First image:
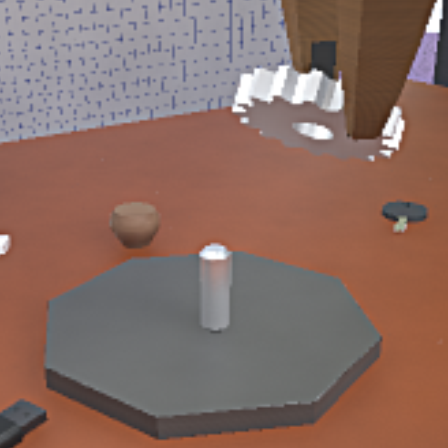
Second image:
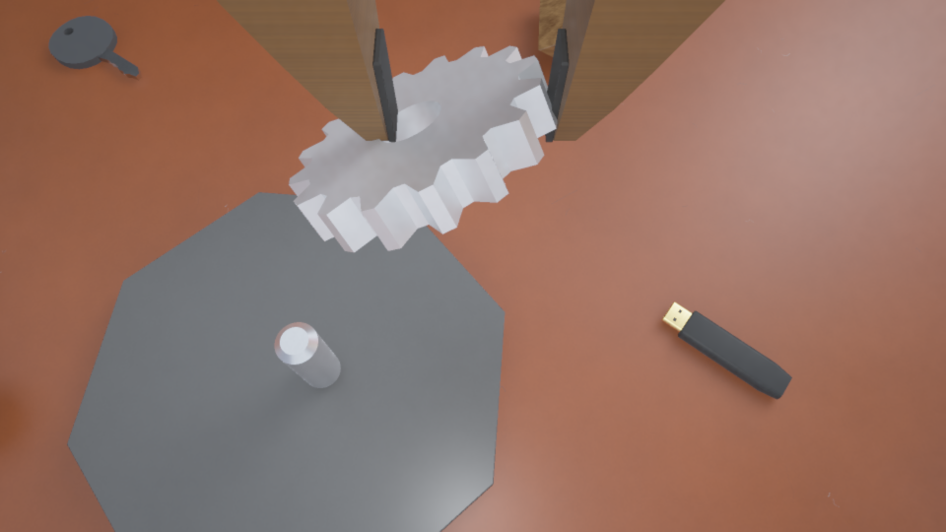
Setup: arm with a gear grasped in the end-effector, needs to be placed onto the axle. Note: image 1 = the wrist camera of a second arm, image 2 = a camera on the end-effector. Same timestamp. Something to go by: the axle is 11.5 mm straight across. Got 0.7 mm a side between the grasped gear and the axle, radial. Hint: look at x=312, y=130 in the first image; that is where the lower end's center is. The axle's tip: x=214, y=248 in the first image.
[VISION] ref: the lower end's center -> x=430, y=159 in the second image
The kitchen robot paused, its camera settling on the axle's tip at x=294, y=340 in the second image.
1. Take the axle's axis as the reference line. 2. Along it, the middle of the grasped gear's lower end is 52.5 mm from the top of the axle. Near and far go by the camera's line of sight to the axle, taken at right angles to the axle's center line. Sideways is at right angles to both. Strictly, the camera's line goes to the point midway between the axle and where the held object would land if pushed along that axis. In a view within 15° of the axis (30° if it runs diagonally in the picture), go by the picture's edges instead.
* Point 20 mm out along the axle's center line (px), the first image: x=214, y=197
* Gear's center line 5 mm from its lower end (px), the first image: x=317, y=115
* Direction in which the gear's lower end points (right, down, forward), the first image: [-0.28, 0.96, -0.06]
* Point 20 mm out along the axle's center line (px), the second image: x=270, y=316
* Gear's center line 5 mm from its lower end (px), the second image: x=418, y=137
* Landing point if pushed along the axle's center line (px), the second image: x=442, y=265
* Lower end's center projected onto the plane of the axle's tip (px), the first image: x=304, y=285

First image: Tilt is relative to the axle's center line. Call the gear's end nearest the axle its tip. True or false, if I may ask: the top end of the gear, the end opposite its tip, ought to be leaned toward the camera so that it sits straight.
True

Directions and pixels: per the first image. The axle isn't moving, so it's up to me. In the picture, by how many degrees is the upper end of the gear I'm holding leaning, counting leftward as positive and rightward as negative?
-15°

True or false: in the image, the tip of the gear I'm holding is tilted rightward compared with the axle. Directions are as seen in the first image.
False

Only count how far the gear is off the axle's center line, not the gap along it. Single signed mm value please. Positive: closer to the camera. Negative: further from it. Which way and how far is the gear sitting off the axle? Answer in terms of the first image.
29.7

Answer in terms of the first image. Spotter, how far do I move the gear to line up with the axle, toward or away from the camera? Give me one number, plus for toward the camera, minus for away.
-29.7 mm

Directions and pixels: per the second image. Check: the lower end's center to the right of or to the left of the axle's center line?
Right

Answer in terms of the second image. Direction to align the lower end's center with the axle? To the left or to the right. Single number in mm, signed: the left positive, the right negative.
43.6
